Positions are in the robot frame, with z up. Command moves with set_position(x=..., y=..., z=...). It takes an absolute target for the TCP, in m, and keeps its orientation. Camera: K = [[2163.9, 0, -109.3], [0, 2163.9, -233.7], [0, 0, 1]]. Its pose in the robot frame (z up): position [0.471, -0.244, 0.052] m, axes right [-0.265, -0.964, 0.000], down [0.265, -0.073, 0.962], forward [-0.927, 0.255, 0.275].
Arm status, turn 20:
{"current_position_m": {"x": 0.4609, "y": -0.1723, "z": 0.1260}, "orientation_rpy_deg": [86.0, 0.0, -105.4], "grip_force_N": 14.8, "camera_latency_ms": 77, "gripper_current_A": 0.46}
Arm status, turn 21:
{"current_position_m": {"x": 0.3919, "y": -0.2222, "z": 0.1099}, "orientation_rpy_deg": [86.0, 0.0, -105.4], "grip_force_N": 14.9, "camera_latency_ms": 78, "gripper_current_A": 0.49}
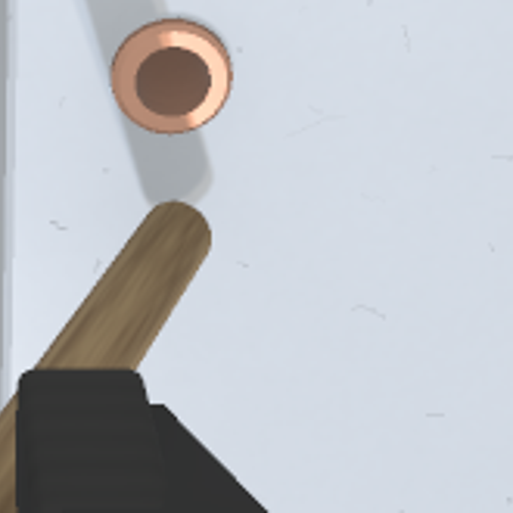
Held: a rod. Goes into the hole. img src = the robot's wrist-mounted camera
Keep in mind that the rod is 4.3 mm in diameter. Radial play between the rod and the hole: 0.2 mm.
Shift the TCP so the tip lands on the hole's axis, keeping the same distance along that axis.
set_position(x=0.3920, y=-0.2219, z=0.1007)
